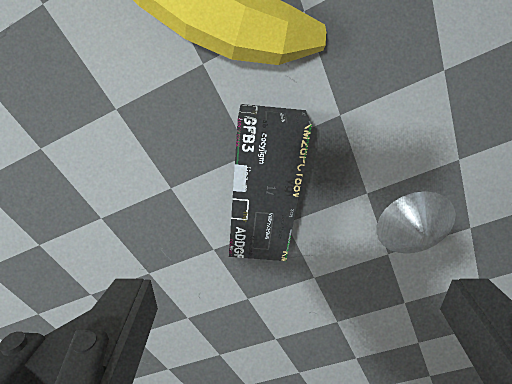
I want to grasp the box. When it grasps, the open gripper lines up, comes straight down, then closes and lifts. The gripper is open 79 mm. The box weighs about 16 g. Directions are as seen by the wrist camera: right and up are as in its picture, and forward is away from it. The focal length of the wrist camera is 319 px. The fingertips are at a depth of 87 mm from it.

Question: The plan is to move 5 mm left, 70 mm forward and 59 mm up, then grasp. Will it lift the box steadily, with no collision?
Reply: Yes

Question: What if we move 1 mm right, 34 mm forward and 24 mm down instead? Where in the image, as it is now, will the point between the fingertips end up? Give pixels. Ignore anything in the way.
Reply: [289, 329]

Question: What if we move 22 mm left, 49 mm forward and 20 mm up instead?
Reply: [231, 210]

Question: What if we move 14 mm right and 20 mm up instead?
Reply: [348, 219]

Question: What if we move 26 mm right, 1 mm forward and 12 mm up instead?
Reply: [393, 248]
